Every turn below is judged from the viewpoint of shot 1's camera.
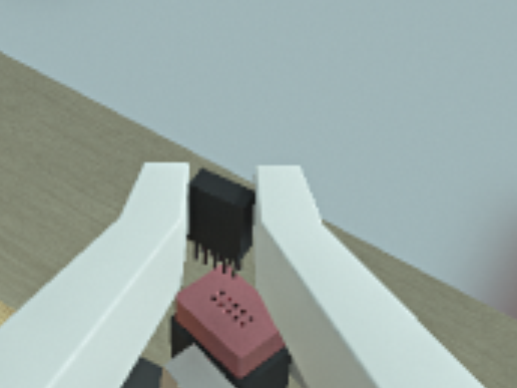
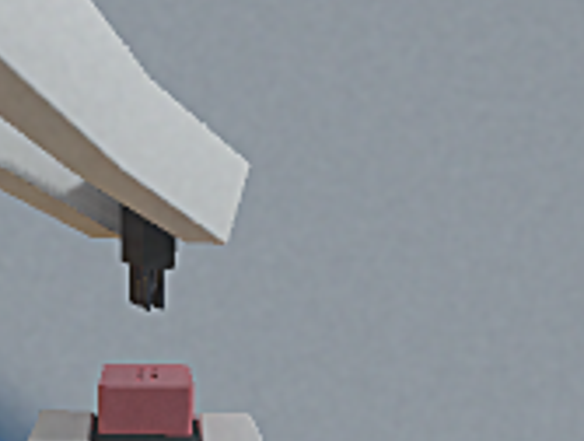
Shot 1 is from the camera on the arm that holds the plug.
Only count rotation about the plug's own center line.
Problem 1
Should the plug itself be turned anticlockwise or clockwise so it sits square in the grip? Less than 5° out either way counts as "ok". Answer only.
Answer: Anticlockwise
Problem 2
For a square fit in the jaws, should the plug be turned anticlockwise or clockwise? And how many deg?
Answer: Anticlockwise, 29°
